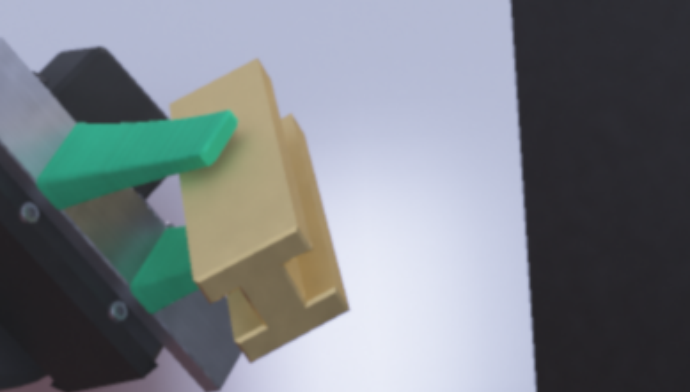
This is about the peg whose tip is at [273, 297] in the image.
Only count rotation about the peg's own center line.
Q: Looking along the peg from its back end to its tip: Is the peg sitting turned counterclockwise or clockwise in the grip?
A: counterclockwise

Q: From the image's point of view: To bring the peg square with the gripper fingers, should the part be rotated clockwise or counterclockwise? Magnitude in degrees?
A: counterclockwise, 6 degrees
